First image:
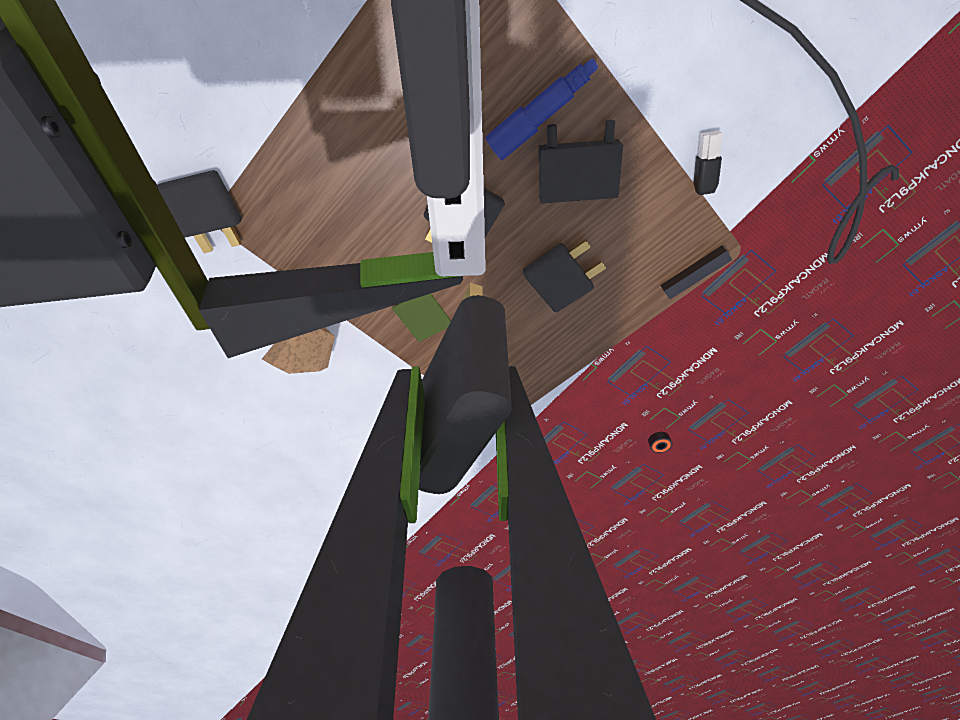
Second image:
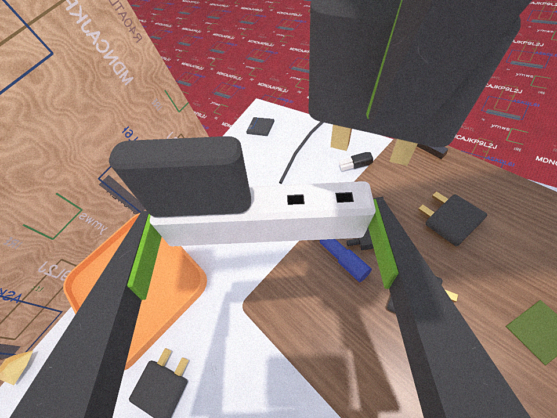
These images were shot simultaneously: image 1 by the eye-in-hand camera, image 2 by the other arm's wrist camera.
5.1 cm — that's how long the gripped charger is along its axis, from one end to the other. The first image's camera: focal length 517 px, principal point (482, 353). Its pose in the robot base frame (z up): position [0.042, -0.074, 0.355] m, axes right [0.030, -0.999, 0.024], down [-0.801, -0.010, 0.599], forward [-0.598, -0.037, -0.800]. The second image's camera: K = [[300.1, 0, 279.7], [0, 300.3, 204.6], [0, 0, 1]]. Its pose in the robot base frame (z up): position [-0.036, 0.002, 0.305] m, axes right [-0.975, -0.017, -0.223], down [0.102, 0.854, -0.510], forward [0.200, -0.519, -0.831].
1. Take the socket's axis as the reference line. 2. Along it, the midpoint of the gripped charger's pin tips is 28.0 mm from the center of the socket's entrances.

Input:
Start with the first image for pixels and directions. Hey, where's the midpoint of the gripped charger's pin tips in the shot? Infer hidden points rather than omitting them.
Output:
(459, 316)
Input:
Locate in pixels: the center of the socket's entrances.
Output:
(454, 223)
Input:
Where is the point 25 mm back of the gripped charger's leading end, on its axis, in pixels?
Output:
(458, 374)
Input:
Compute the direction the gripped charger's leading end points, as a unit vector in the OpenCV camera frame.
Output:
[-0.02, -0.72, 0.70]
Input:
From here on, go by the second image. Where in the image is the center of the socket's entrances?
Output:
(320, 198)
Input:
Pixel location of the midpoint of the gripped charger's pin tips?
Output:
(368, 153)
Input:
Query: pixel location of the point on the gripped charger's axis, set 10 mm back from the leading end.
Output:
(373, 133)
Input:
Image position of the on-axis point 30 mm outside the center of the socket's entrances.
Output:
(327, 154)
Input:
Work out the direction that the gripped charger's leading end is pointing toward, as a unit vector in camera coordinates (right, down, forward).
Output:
[0.07, 0.52, 0.85]
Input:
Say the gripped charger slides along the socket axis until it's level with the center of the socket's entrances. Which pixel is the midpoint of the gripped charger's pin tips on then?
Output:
(354, 194)
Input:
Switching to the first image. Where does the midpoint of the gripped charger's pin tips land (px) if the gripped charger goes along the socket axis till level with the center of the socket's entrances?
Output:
(460, 260)
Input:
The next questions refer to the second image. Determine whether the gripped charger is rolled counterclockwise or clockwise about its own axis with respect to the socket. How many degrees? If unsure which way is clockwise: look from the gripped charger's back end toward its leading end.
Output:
24 deg clockwise
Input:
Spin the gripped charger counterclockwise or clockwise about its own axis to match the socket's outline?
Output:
counterclockwise
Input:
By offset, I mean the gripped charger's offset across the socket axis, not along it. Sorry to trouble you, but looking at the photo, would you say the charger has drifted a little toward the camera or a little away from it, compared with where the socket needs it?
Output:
away
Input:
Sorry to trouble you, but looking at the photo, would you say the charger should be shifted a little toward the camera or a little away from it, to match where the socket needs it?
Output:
toward
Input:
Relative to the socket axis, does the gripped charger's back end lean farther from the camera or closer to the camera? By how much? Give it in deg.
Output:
1 deg closer
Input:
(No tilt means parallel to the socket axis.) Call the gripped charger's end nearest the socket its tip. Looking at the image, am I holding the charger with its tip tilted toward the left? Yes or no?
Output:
No
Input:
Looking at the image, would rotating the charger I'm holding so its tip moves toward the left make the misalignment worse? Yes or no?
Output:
No
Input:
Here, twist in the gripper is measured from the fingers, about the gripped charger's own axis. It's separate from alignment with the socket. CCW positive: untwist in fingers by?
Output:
+24°
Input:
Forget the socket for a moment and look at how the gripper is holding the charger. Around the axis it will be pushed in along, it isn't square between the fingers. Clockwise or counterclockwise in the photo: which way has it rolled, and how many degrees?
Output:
clockwise, 24 degrees
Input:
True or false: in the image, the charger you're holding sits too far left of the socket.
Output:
False
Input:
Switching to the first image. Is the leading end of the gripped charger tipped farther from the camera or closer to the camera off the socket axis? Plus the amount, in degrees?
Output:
2 deg farther
